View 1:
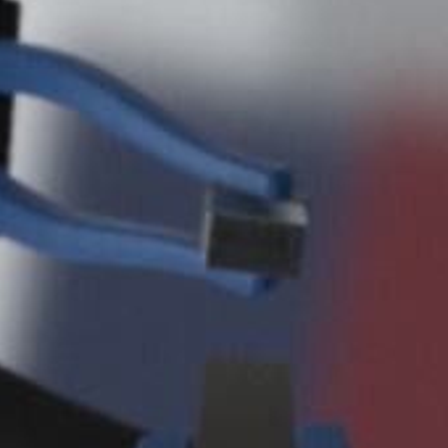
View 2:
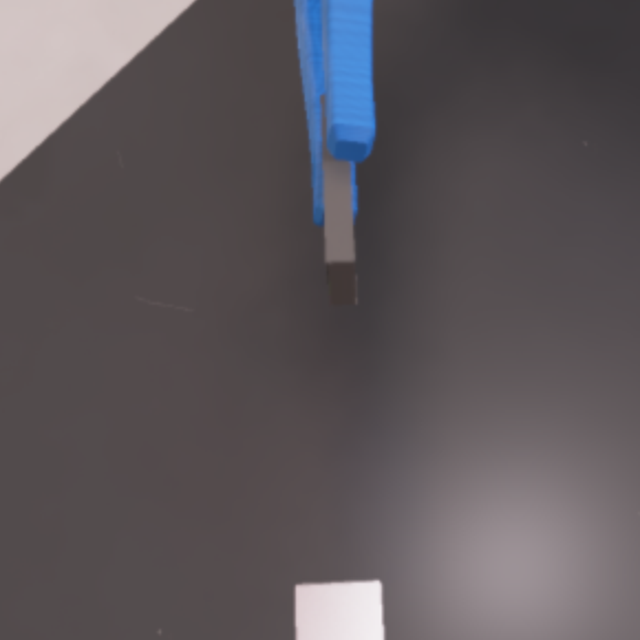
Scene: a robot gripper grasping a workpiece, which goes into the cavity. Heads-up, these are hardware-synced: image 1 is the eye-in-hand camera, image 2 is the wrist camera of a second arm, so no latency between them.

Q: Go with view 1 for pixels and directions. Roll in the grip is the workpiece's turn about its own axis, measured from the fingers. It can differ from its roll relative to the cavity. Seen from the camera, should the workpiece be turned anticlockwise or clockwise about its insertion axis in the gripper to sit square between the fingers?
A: Anticlockwise
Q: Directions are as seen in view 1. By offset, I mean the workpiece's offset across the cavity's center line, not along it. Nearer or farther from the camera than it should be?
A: farther
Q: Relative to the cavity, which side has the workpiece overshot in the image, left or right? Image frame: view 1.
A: Left
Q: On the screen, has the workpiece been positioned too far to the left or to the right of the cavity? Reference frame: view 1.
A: It has been positioned too far to the left.
